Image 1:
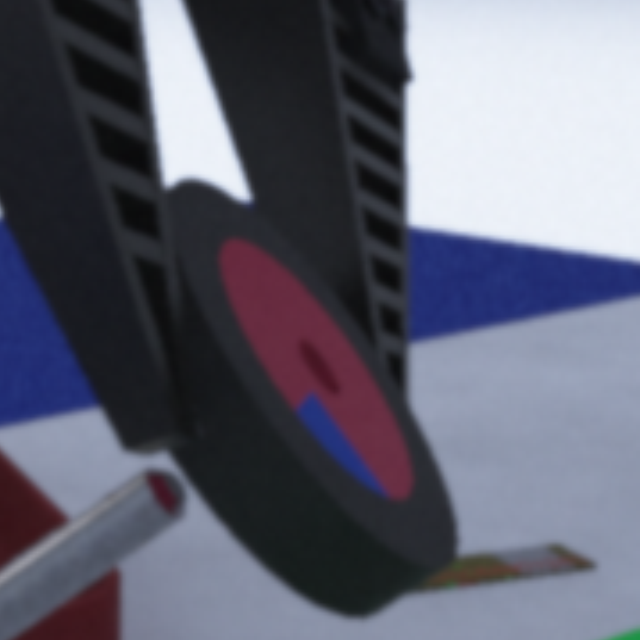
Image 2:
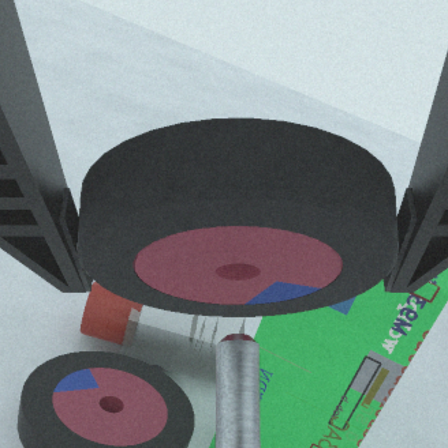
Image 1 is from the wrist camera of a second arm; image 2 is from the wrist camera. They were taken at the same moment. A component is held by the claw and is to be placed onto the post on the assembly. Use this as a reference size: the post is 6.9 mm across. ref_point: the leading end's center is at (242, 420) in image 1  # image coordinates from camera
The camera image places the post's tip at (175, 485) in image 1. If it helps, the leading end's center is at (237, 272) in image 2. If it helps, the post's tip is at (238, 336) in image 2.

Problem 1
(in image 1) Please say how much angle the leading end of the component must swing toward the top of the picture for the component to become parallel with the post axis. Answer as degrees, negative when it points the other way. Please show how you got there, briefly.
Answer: Leading end at (242, 420)
10 mm back along its center line: (315, 368)
If it were straight, that would be at (315, 368)
The difference has a component of 0.0 px toward the top of the picture
At about 9.48 px/mm, that's 0.0 / 9.48 = 0.0 mm
Its tail end leans asin(0.0 / 10) = 0° that way
Answer: 0
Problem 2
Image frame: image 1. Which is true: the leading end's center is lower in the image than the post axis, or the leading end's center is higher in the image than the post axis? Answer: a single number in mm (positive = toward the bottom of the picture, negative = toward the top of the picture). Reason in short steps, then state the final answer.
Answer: Leading end at (242, 420), post at (175, 485)
Gap along the axis ≈ 10.2 mm
Pushed straight on, it lands at (168, 472)
Its miss has a component of 14.3 px toward the top of the picture
Scale that way ≈ 9.27 px/mm
Offset = 14.3 / 9.27 = 1.5 mm
Answer: -1.5
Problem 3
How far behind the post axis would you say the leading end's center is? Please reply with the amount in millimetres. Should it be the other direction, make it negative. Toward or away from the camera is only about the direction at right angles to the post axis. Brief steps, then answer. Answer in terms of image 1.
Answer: Image 1: leading end at (242, 420), post at (175, 485)
Image 2: leading end at (237, 272), post at (238, 336)
Let g be the gap along the axis, d the offset away from image 1's camera, and s the offset downward in image 1
s ≈ -1.5 mm
In image 1 it looks 9.7 mm out along the axis: 0.93 g + 0.36 d = 9.7
In image 2 it looks 0.0 mm across the axis (right is positive): -0.94 d - 0.33 s = 0.0
Solving: g = 10.2 mm, d = 0.5 mm
Answer: 0.5
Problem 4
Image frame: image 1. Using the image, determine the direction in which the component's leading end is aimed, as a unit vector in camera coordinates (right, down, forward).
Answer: [-0.79, 0.57, 0.23]
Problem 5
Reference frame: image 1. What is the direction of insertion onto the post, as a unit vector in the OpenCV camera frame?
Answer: [-0.79, 0.57, 0.23]
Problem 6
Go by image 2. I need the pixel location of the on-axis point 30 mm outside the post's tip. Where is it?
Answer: (238, 165)
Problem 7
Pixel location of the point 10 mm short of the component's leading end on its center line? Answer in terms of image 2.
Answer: (237, 214)
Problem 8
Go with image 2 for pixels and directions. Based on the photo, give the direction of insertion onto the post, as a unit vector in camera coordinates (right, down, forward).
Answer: [0.00, 0.98, -0.21]
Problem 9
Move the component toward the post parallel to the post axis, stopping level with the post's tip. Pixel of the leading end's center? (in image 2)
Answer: (237, 334)
